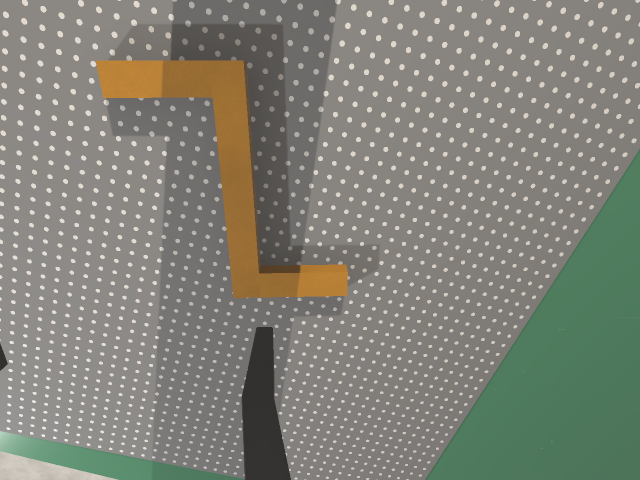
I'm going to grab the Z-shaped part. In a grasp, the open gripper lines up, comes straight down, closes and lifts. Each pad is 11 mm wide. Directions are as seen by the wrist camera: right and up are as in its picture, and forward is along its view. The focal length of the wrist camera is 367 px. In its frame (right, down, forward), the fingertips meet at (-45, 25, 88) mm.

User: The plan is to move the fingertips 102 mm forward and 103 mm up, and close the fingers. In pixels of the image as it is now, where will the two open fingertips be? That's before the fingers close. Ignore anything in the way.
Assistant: (173, 89) and (290, 92)

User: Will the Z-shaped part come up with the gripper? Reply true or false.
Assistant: false

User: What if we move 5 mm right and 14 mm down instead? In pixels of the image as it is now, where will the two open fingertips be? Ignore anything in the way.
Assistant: (23, 405) and (278, 404)
